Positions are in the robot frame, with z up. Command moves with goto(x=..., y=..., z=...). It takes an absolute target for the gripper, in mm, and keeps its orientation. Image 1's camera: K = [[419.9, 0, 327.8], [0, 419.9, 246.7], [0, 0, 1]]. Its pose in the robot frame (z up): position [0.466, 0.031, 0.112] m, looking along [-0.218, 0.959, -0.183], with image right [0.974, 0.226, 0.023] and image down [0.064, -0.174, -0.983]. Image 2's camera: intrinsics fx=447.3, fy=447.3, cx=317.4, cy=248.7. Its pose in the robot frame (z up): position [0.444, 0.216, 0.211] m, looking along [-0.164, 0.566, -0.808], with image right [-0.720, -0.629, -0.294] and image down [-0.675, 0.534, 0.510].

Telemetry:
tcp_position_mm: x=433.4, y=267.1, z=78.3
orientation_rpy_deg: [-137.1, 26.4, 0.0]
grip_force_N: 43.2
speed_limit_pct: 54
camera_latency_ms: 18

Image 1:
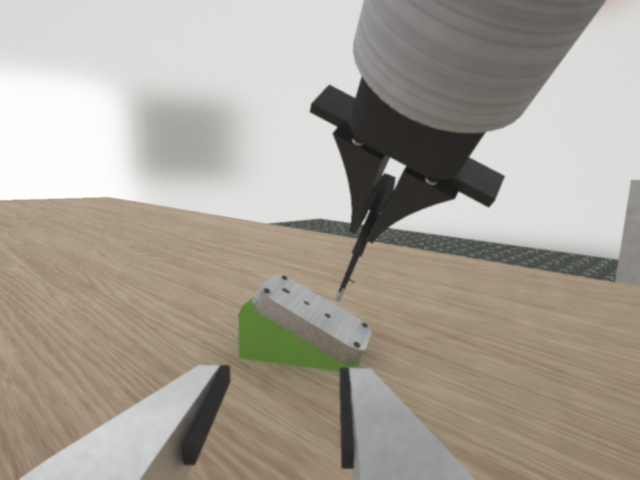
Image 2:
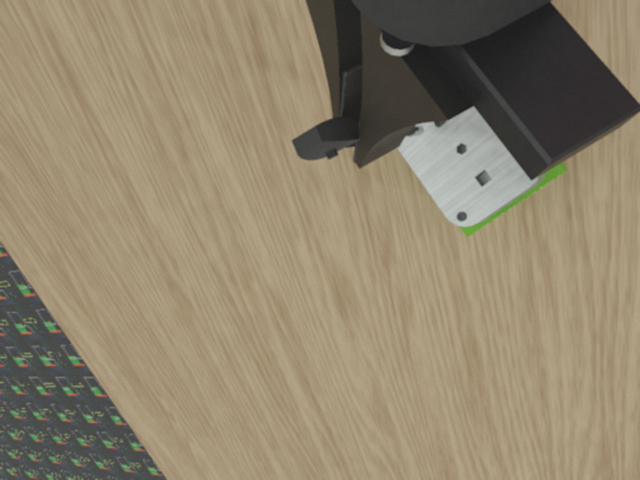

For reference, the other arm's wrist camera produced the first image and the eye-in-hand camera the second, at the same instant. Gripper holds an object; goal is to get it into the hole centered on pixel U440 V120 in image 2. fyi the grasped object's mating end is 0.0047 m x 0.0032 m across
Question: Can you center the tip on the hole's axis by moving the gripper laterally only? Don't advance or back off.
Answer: goto(x=433.2, y=260.2, z=78.4)
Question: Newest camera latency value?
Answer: 18 ms
